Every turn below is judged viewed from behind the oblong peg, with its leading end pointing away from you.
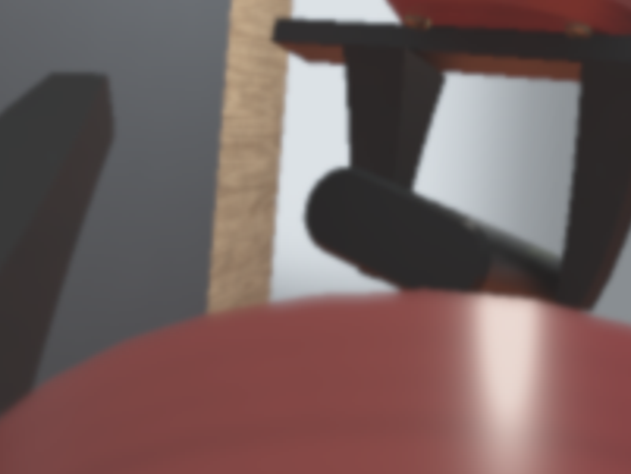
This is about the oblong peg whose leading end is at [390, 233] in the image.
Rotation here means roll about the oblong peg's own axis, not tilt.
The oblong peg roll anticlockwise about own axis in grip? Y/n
yes

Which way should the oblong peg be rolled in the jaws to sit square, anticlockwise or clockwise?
clockwise
